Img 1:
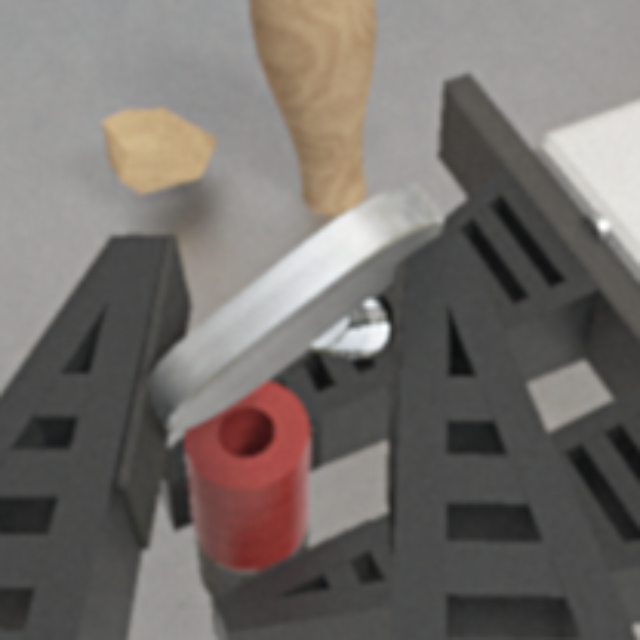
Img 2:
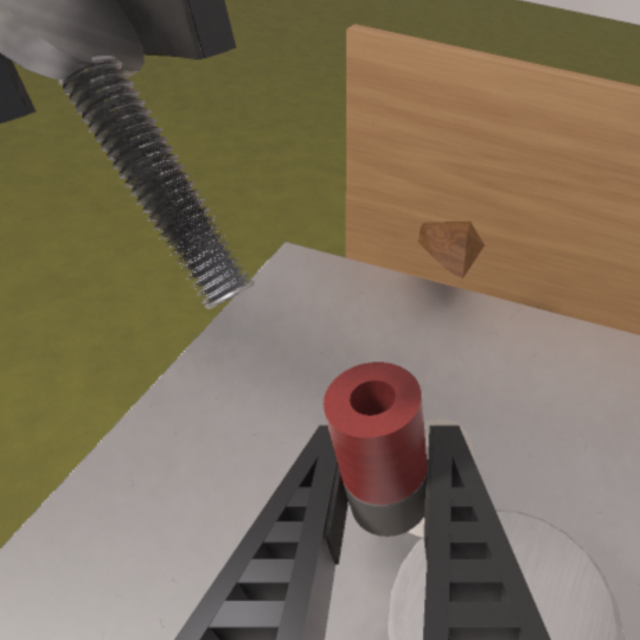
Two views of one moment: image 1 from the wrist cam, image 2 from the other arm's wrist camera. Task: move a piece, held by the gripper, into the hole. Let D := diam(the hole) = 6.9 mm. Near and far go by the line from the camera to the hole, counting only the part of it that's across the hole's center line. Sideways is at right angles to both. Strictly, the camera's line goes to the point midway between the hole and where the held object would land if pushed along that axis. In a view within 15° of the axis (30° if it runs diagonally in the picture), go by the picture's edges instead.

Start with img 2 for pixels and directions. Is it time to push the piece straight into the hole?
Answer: Not yet. Swing the piece's rear end 16° right and 32° to the near side, pivoting on its tip. Shift the piece 13 mm right and 5 mm to the far side. Then guide it straight in.
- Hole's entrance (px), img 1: [246, 432]
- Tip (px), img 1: [359, 327]
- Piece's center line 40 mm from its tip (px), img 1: [282, 301]
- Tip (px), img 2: [231, 296]
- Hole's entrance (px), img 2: [372, 397]
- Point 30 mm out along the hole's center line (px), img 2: [342, 229]
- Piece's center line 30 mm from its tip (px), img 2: [53, 14]
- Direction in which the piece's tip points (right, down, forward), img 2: [0.44, 0.85, 0.28]
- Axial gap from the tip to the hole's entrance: 28 mm
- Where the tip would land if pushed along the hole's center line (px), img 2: [287, 447]
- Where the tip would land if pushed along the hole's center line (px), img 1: [354, 477]
